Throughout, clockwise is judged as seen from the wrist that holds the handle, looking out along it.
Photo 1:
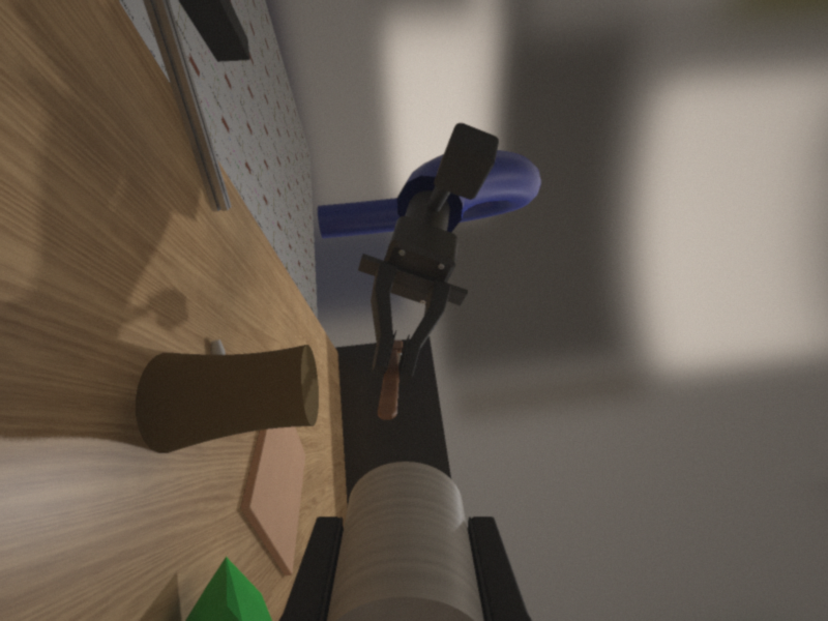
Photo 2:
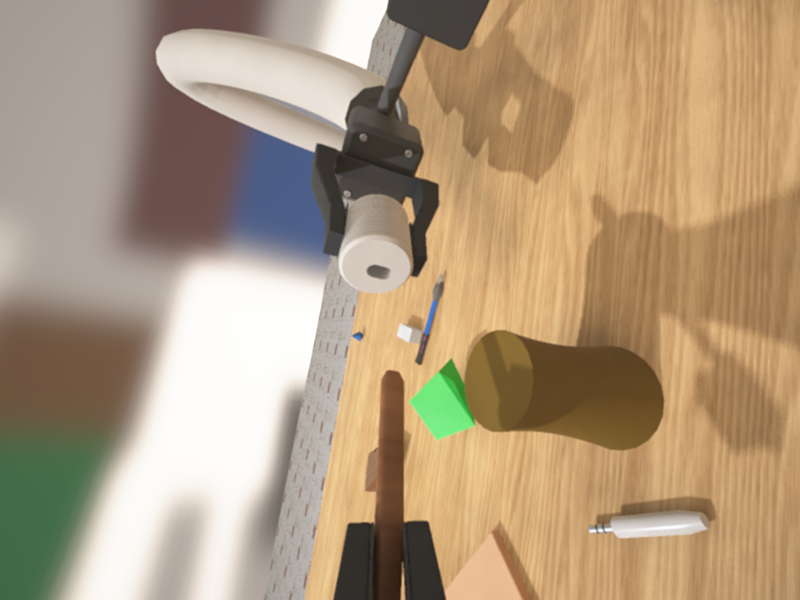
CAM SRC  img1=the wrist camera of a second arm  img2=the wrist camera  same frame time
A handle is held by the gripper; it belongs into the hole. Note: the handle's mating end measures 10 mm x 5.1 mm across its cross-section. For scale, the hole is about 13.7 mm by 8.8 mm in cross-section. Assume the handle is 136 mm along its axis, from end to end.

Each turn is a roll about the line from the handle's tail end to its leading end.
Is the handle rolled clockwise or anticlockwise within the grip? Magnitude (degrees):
20.4° clockwise
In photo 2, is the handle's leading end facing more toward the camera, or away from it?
Away
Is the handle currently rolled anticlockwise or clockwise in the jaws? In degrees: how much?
20.4° clockwise
